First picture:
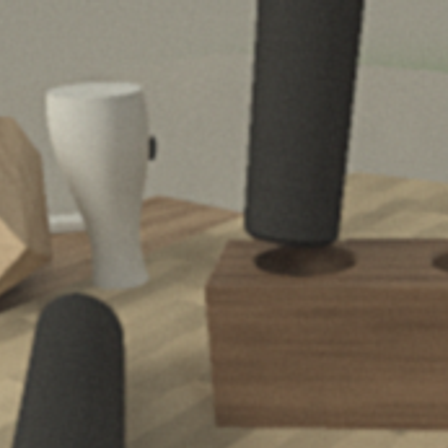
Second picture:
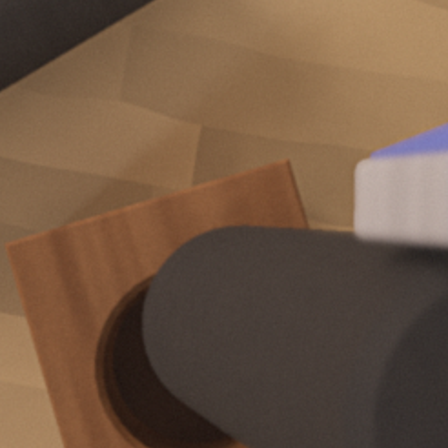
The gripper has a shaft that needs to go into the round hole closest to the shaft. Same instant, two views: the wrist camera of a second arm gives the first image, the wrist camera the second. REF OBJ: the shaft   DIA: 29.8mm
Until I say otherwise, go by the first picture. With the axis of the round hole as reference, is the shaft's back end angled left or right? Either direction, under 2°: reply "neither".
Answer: Right
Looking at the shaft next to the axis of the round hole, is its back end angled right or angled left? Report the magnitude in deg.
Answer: Right, 7.1°
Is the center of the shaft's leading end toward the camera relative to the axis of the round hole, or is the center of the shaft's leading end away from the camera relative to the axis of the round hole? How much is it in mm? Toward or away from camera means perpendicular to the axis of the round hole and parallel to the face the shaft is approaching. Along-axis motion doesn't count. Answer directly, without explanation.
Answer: Away, 8.0 mm
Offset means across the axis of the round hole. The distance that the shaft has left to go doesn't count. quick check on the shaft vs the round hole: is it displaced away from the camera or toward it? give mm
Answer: away from the camera, 8.0 mm
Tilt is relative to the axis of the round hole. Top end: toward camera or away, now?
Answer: away
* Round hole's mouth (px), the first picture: (305, 259)
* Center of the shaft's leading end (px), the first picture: (290, 239)
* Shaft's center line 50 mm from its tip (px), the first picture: (306, 51)
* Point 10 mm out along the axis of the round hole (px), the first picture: (305, 225)
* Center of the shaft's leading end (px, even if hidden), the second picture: (236, 321)
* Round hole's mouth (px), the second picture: (198, 367)
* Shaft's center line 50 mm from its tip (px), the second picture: (319, 350)
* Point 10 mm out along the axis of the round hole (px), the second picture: (199, 369)
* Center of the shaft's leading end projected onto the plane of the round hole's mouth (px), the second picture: (235, 321)
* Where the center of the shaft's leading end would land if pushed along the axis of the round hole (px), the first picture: (291, 252)
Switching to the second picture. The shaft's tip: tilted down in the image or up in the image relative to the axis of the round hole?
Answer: Up
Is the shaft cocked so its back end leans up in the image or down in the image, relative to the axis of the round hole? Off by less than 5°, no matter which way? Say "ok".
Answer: ok
